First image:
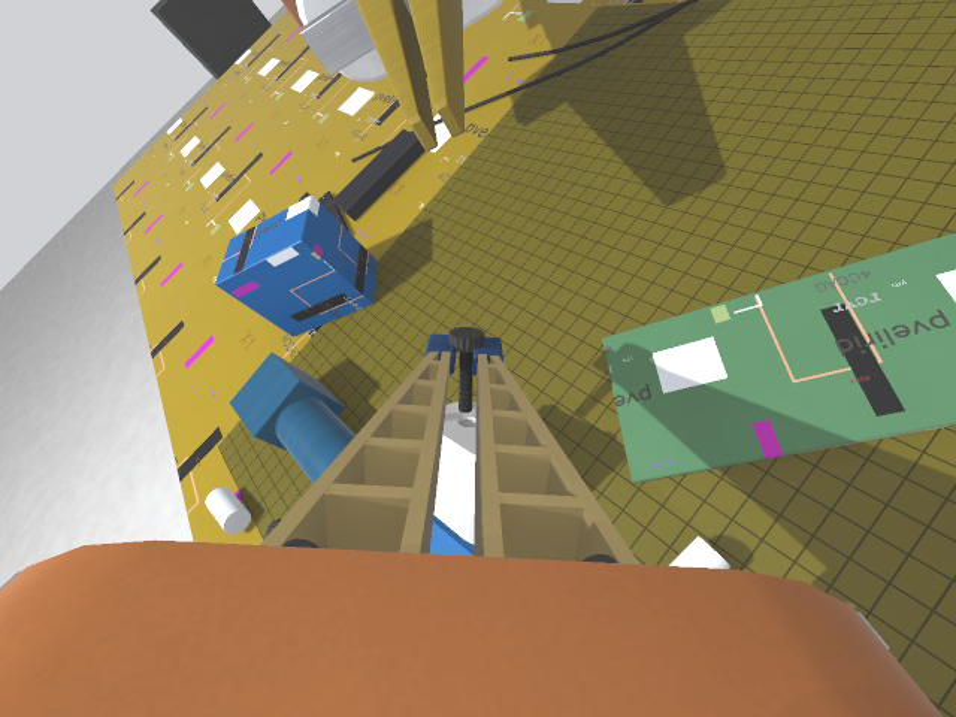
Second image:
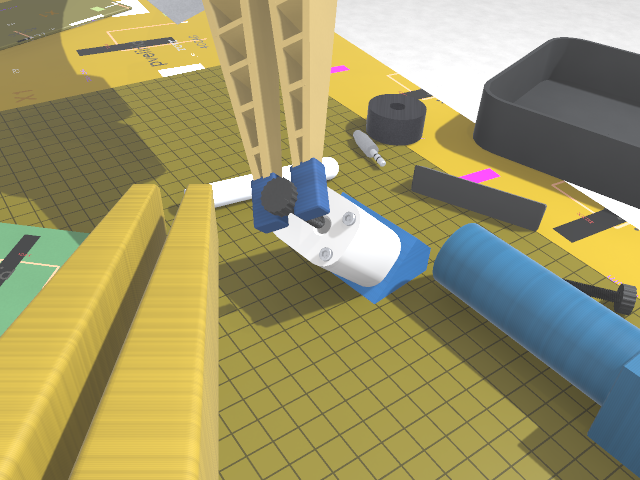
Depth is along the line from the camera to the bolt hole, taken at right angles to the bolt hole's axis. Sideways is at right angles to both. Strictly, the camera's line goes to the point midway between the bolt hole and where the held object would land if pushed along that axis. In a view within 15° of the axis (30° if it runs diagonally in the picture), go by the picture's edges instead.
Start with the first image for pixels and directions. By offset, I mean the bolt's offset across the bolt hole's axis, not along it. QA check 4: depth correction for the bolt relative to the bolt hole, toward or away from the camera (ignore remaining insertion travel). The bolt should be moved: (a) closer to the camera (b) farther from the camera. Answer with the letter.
a
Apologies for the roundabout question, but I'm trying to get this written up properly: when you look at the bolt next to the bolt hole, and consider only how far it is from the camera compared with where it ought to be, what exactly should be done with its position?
Move it closer to the camera
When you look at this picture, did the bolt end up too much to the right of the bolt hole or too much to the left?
left
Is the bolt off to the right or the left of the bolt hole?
It's off to the left.
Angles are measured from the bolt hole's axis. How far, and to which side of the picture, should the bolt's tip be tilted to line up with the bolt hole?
2° to the left
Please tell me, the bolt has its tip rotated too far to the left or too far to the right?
Too far to the right.
